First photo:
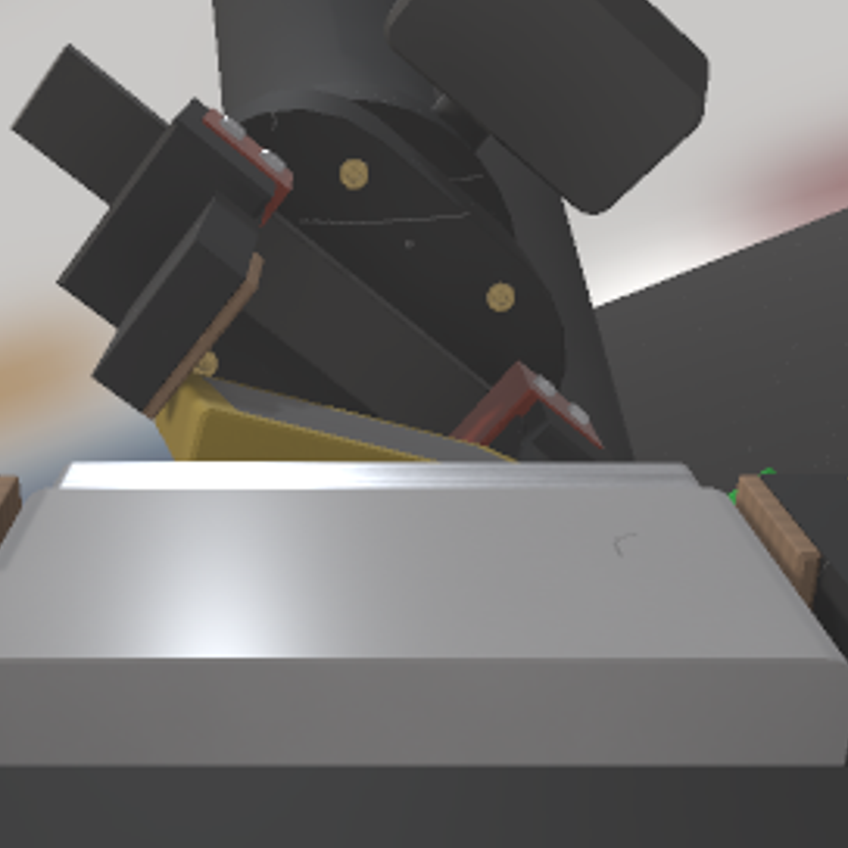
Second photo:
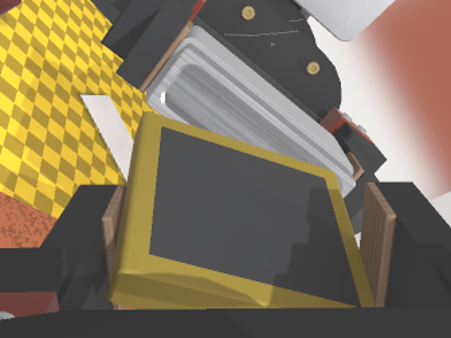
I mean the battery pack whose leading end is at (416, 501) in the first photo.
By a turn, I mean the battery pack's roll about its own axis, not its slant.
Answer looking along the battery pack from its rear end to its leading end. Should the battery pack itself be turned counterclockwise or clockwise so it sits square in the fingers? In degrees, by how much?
22.7° counterclockwise
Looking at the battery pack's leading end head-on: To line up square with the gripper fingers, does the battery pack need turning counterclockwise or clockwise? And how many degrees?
22.7° clockwise
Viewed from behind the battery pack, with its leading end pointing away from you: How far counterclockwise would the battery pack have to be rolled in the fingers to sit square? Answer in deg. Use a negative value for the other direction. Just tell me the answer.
22.7
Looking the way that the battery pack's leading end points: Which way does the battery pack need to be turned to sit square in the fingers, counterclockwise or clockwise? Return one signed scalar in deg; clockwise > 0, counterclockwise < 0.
-22.7
